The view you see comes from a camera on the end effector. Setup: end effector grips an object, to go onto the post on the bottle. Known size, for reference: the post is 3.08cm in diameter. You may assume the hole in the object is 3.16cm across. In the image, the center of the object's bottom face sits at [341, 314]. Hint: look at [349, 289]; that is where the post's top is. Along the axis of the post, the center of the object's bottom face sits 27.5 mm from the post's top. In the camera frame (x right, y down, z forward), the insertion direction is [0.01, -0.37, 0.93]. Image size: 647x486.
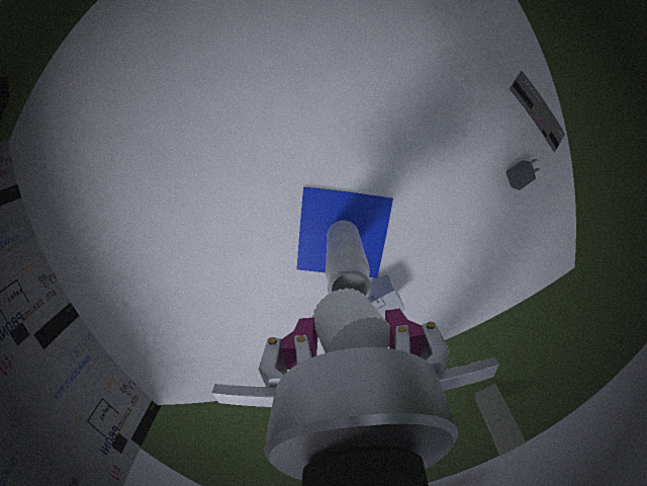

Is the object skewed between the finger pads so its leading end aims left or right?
Left
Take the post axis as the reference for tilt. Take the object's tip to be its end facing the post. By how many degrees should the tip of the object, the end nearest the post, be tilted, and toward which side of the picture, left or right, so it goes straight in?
18° to the right
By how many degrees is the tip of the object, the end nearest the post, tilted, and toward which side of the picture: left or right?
18° to the left
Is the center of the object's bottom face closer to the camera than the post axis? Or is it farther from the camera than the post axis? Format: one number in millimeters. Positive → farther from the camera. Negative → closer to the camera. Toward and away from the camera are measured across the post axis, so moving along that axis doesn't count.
0
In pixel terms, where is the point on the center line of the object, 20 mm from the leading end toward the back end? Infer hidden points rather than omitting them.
[353, 334]
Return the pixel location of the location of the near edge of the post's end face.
[348, 271]
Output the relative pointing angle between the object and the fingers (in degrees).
18
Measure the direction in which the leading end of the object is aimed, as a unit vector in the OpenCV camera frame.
[-0.30, -0.33, 0.90]
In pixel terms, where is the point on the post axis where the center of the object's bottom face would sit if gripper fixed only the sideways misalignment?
[352, 313]
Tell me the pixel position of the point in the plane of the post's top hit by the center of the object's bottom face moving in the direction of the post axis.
[340, 291]
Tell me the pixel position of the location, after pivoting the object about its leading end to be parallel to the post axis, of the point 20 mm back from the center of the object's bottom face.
[342, 336]
